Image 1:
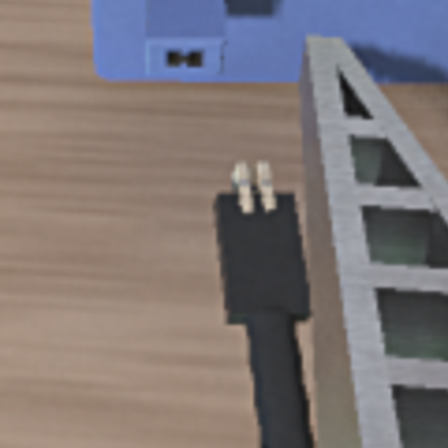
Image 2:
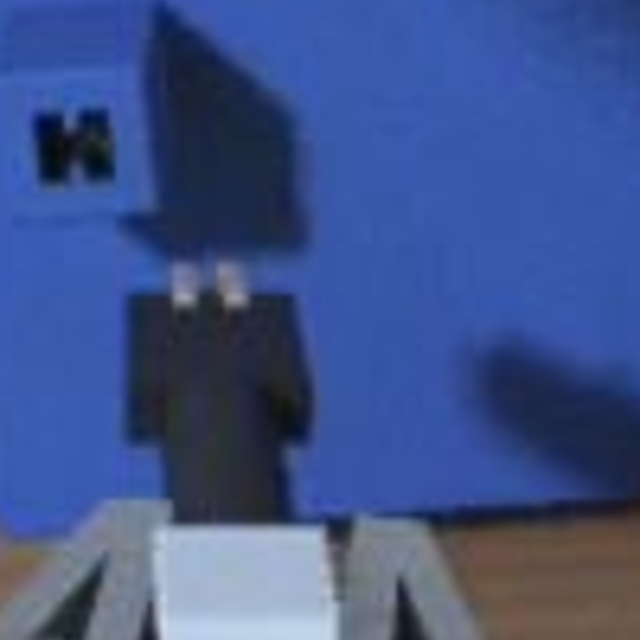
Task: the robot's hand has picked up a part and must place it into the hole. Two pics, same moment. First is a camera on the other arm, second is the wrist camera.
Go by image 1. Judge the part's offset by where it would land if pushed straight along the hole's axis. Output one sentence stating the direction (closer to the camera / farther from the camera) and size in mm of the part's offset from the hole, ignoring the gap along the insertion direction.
The part is 7.0 mm farther from the camera.
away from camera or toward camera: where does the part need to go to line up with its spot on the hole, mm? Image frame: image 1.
toward camera, 7.0 mm
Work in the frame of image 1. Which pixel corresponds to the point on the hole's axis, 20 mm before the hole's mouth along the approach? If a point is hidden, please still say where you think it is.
(184, 174)
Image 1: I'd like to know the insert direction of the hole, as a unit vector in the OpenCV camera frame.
[0.03, -0.89, 0.45]
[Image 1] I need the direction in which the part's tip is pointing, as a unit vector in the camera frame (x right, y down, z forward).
[-0.06, -0.84, 0.54]
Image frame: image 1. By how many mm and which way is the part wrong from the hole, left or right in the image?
10.1 mm right
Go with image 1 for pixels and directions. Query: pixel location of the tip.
(249, 168)
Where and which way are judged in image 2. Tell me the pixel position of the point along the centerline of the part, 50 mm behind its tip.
(235, 563)
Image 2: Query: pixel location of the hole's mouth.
(74, 148)
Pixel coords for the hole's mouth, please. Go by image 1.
(184, 59)
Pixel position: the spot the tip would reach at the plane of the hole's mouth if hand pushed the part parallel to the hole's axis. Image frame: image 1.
(247, 77)
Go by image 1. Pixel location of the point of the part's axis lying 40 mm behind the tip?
(283, 414)
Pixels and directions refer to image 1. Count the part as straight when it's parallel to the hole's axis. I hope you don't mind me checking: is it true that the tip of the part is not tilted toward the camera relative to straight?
Yes
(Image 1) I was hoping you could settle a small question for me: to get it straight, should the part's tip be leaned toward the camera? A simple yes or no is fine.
Yes
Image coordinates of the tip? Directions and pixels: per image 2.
(205, 296)
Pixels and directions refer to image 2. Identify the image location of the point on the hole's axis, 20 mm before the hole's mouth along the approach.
(50, 248)
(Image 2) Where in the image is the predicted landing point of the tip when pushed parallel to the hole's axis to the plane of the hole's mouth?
(214, 213)
